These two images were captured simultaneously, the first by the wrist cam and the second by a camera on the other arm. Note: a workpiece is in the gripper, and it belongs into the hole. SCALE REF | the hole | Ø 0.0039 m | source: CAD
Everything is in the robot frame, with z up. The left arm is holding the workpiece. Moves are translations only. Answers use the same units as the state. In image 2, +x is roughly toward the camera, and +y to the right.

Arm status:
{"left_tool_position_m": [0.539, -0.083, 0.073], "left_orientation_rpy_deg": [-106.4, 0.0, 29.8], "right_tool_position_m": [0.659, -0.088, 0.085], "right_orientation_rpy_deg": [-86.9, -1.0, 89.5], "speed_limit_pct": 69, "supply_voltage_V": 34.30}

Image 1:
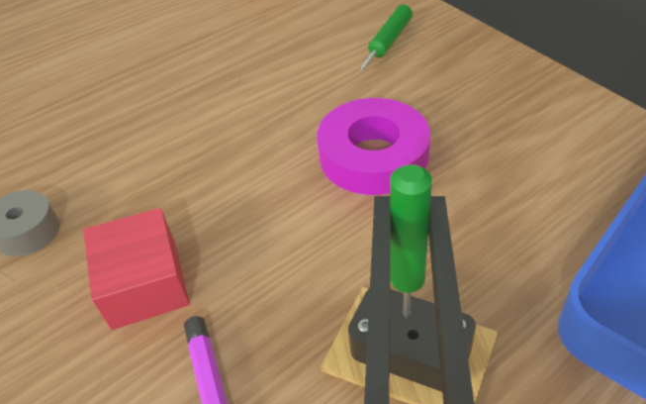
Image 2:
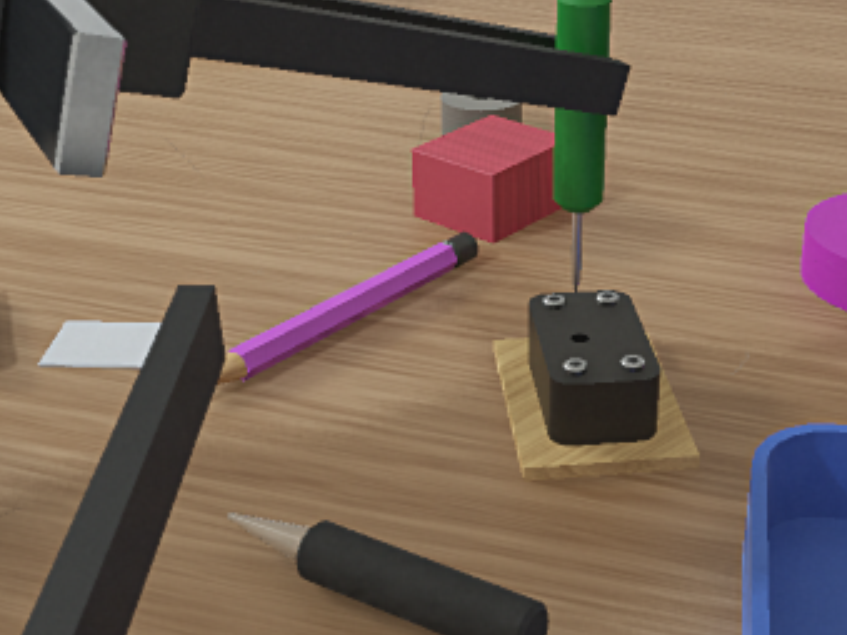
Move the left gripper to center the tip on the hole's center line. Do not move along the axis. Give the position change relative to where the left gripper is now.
[0.002, 0.001, 0.000]
